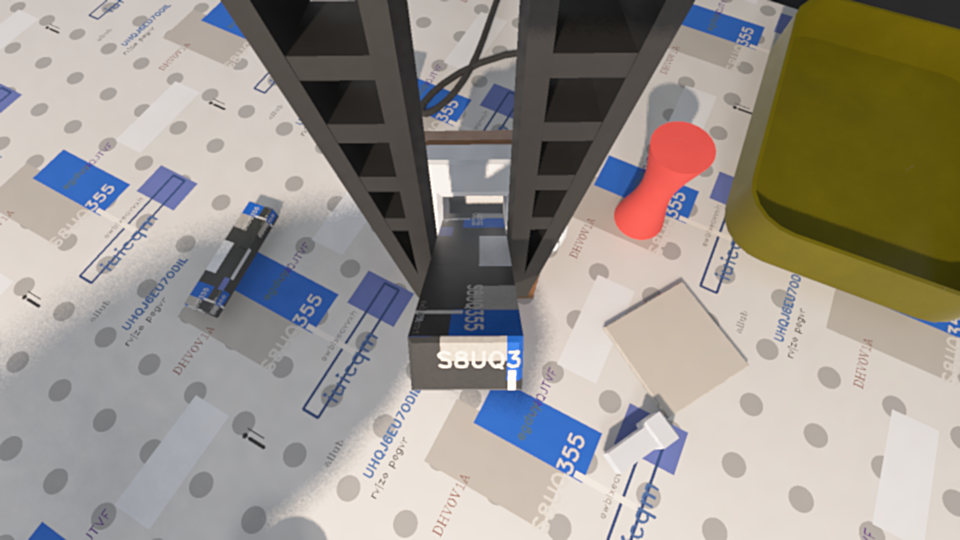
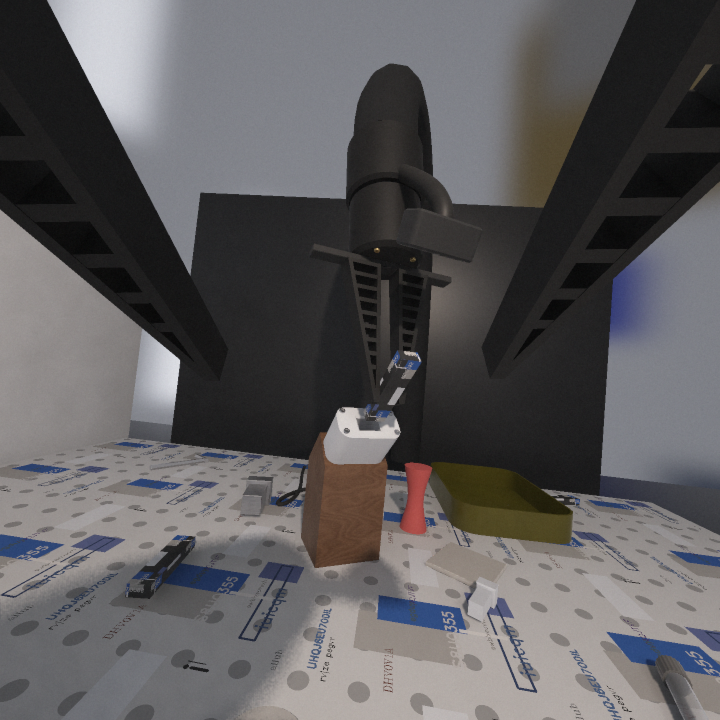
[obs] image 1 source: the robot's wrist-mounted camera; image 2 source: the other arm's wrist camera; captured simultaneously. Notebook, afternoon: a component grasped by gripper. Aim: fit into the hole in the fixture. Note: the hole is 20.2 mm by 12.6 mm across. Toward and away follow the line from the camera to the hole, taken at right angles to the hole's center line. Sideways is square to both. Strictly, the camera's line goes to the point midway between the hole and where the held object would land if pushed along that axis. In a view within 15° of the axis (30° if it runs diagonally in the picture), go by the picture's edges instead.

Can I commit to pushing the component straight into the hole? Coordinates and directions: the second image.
Yes. It's lined up and straight, so push it straight in.
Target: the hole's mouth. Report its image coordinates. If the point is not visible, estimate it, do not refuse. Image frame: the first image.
[474, 217]
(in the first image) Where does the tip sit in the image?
[473, 228]
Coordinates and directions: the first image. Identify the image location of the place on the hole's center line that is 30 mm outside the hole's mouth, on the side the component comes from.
[472, 247]
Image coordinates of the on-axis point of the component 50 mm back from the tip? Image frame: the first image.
[469, 300]
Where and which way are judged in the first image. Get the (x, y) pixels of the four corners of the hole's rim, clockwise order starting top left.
[441, 197], [507, 196], [506, 235], [443, 236]
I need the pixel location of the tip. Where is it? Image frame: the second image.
[373, 417]
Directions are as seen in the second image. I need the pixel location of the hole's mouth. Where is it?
[369, 423]
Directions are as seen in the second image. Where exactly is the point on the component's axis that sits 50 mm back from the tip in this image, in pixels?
[397, 376]
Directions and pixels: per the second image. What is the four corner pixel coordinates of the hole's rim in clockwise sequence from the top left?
[357, 417], [378, 417], [381, 429], [360, 429]
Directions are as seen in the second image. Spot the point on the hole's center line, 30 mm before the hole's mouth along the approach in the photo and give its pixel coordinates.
[382, 401]
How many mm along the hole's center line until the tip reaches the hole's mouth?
9.9 mm
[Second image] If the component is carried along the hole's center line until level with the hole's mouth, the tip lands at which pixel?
[369, 424]
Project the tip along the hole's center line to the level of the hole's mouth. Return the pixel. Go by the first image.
[474, 219]
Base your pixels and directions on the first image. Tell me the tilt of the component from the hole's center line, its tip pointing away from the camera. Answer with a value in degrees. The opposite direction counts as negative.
0
